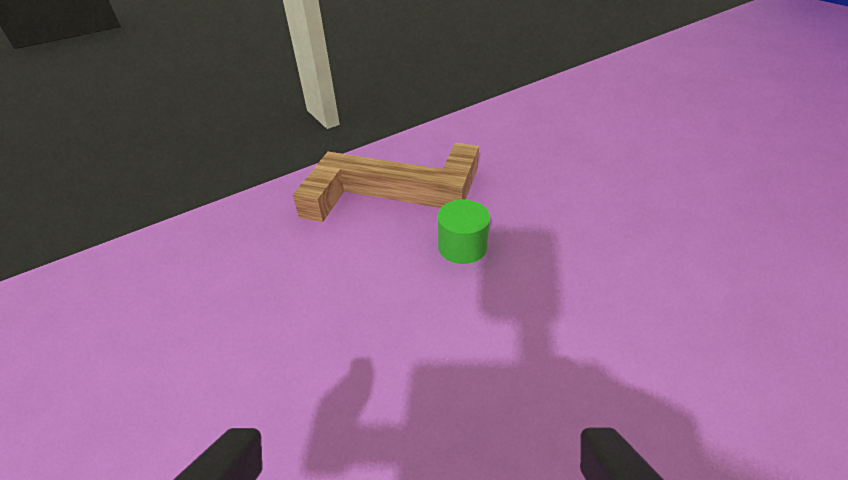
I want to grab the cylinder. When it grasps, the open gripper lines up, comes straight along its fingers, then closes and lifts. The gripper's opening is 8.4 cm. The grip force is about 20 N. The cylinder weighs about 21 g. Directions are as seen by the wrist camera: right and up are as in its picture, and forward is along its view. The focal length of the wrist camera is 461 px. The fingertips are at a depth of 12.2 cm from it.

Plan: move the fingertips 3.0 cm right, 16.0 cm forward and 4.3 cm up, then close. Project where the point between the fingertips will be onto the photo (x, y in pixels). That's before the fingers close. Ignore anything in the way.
[471, 261]

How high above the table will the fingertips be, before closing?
1.4 cm

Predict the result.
The fingers miss it, and close on air.

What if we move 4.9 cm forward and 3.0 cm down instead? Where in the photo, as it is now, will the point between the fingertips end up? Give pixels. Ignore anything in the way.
[420, 471]

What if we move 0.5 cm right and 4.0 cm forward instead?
[434, 399]

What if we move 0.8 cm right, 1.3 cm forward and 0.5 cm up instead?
[447, 414]

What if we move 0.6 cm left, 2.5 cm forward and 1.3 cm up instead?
[402, 373]
